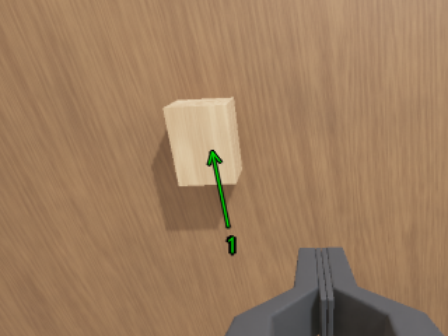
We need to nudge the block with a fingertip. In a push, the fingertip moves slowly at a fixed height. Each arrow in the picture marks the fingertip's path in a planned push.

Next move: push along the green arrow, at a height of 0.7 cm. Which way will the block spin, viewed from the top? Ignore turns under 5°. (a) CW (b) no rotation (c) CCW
b
